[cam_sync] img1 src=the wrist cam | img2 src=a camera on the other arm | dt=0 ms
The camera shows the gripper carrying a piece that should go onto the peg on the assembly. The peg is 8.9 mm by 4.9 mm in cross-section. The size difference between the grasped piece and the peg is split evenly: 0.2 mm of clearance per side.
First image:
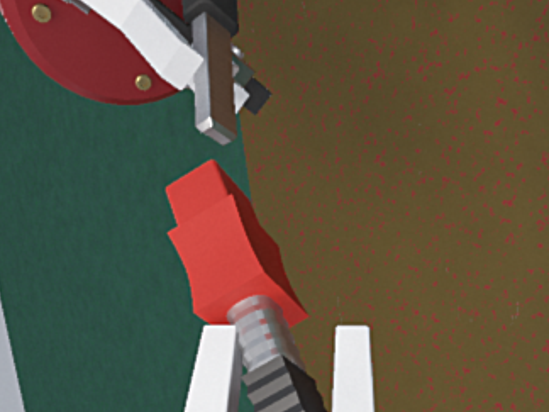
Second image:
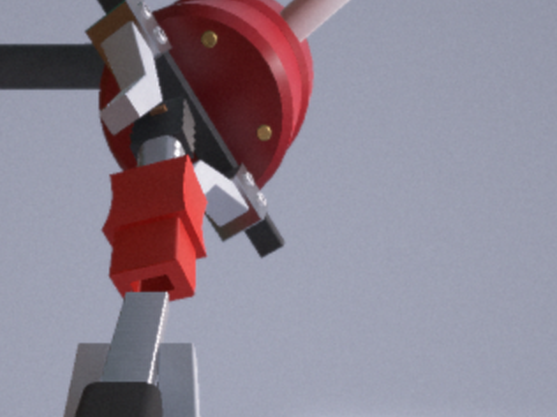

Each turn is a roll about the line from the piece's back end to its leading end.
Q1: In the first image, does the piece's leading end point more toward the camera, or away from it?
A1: Away
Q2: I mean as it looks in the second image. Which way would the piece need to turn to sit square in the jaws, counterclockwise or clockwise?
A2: Counterclockwise
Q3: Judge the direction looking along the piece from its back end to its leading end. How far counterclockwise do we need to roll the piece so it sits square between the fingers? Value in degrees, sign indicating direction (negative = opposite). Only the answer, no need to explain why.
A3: -19
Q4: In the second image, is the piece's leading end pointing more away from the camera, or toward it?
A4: Toward
